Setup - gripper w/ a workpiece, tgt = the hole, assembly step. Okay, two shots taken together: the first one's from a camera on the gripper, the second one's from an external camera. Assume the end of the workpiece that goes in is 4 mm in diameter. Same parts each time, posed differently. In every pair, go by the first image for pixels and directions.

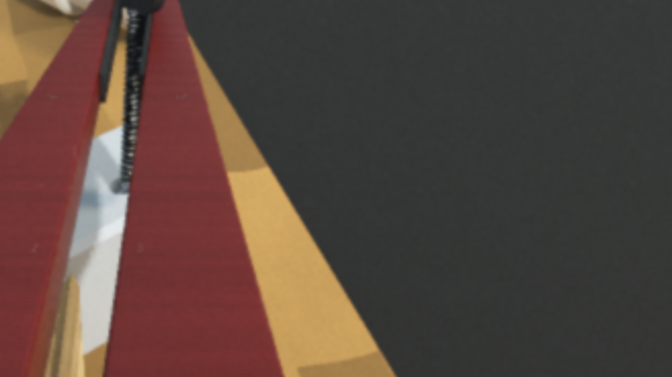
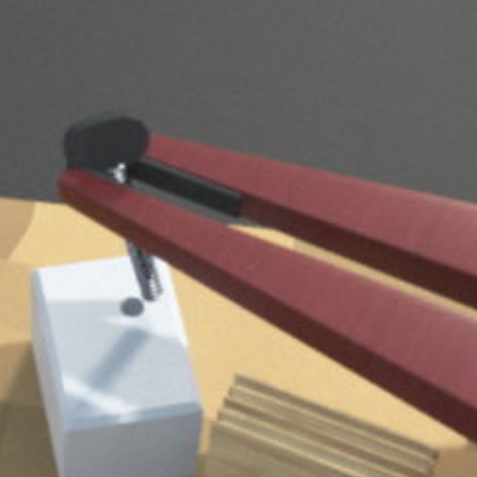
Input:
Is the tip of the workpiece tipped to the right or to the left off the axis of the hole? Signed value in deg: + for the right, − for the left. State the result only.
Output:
-4

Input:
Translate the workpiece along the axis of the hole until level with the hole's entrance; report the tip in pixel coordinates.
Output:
(130, 197)

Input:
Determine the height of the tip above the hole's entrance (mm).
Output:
3.0 mm

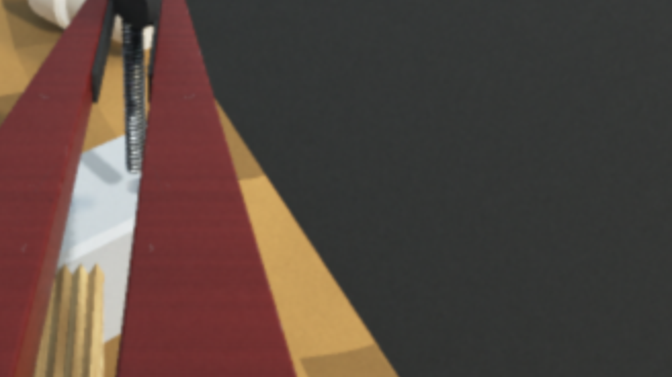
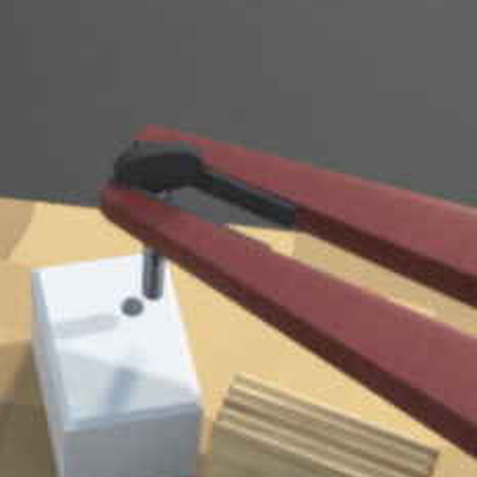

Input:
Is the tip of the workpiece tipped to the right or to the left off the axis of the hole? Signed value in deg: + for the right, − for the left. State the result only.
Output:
+2

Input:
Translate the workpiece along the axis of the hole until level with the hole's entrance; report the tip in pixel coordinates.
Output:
(135, 198)

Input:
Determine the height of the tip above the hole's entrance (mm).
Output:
6.5 mm

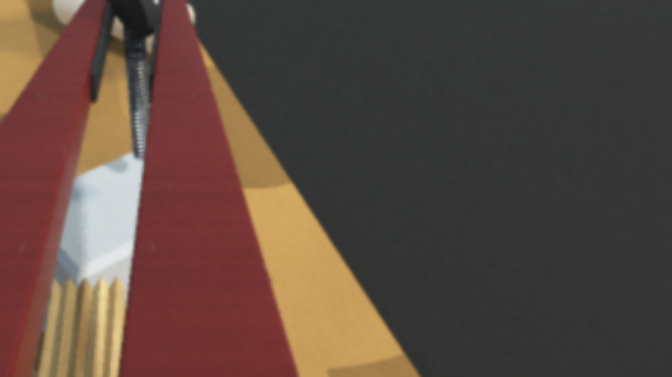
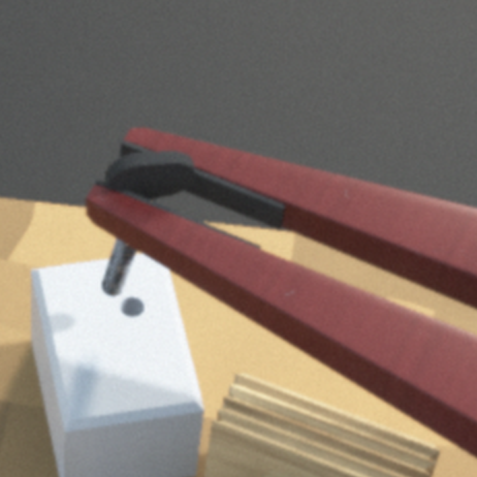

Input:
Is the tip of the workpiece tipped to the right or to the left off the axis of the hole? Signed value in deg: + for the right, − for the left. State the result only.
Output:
+2

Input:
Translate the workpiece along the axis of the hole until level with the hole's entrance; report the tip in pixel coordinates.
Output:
(143, 187)

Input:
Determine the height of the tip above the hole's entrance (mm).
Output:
7.5 mm
